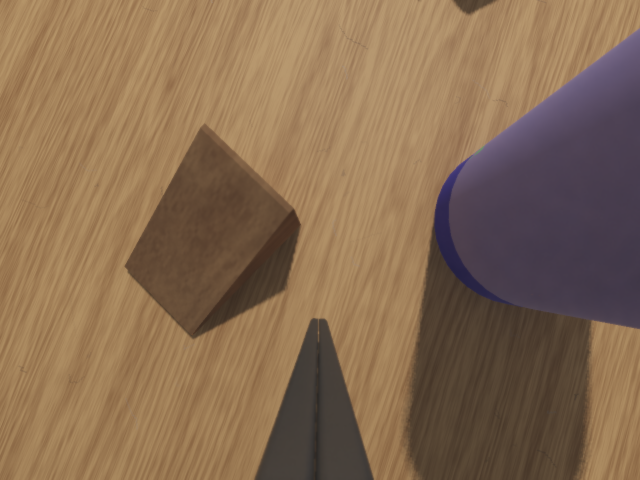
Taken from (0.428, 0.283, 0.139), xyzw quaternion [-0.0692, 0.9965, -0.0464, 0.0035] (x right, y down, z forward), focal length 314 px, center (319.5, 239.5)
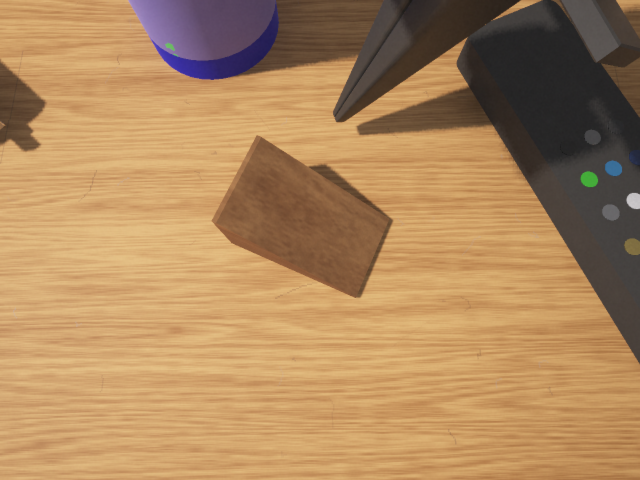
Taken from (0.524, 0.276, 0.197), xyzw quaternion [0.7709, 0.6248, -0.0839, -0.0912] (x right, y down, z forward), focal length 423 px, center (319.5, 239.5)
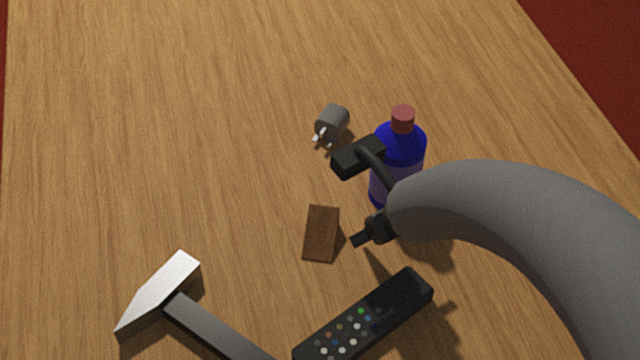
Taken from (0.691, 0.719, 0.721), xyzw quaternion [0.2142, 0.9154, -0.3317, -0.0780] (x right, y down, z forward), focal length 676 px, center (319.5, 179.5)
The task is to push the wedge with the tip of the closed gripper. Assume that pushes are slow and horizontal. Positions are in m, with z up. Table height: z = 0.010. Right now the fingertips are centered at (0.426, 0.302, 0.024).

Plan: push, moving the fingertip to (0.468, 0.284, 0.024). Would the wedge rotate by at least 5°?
Yes.
